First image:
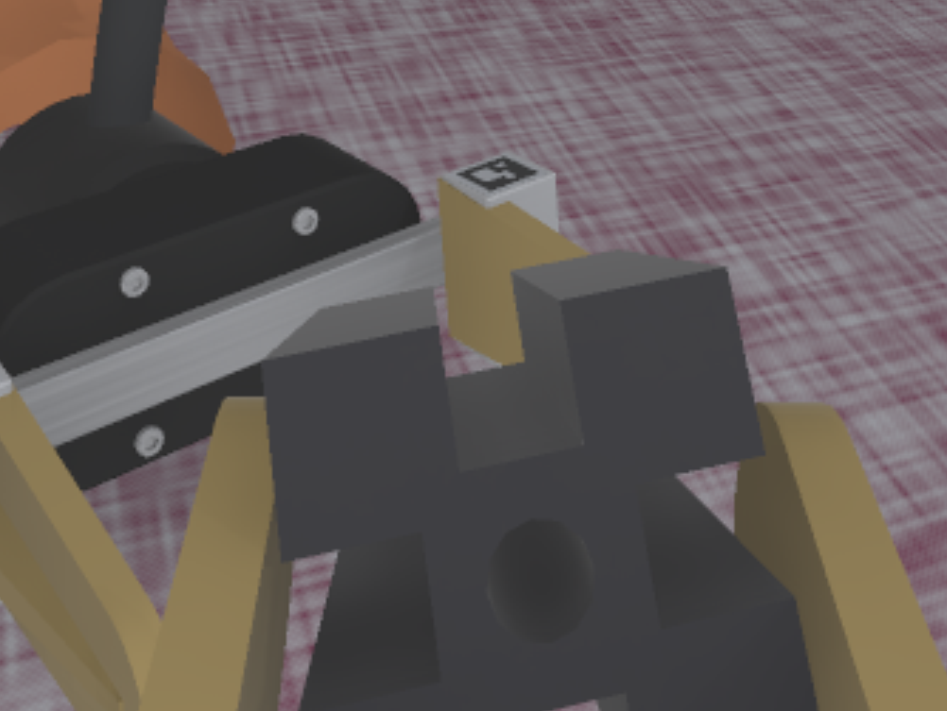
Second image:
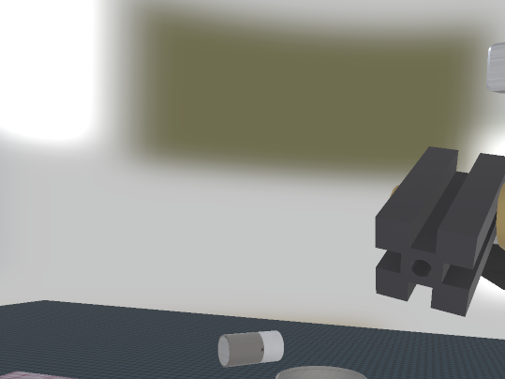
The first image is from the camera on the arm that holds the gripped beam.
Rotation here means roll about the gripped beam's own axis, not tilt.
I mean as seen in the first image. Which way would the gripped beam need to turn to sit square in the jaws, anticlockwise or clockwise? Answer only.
clockwise
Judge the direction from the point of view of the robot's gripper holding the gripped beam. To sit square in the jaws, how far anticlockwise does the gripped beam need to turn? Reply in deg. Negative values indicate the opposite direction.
-11
